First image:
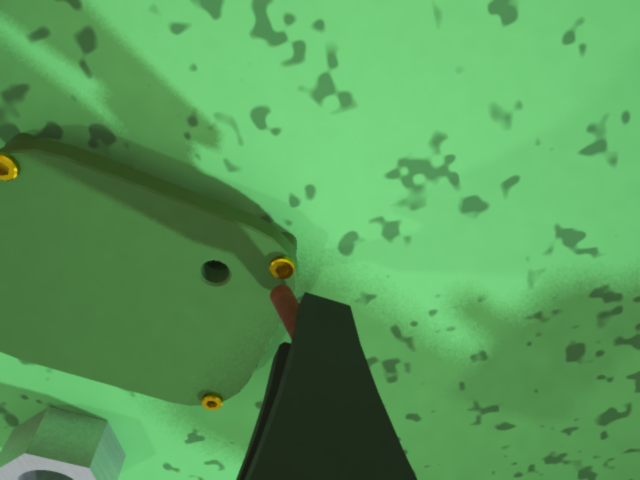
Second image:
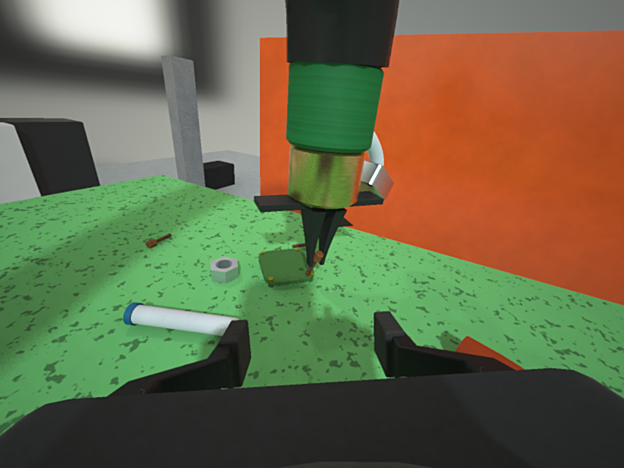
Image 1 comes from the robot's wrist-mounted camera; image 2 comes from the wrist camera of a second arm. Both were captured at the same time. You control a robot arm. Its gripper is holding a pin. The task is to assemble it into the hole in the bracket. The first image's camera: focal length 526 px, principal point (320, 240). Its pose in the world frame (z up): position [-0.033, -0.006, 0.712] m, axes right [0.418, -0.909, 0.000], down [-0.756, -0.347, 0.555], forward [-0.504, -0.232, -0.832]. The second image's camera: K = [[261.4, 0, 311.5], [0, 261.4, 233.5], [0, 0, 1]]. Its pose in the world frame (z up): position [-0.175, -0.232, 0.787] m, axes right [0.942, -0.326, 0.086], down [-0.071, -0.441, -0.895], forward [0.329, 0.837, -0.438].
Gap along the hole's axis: 2 mm
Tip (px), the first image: (280, 294)
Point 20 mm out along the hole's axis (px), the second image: (302, 252)
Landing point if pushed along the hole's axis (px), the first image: (281, 288)
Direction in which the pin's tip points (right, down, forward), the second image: [-0.40, 0.73, 0.55]
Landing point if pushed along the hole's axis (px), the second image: (307, 275)
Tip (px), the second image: (307, 274)

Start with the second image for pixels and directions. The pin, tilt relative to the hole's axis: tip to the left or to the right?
Left

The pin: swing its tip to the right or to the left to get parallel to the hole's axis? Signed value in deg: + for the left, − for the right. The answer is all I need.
-19.0
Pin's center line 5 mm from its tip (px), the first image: (288, 308)
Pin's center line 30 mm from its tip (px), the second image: (319, 254)

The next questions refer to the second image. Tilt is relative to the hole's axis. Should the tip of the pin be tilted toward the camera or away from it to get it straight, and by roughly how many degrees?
Toward the camera, 10.3°

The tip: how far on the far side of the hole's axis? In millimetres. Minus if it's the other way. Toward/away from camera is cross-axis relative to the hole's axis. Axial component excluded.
-12
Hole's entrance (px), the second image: (301, 269)
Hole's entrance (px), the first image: (214, 273)

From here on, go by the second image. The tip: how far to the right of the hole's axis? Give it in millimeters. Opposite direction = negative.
6

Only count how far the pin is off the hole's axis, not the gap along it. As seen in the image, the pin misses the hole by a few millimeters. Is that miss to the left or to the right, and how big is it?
To the right, 6 mm
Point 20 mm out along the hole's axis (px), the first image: (193, 349)

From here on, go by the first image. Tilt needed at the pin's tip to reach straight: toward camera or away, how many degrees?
Toward, 11.1°

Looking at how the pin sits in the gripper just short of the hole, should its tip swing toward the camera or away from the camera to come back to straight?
Its tip should swing 11.1° toward the camera.
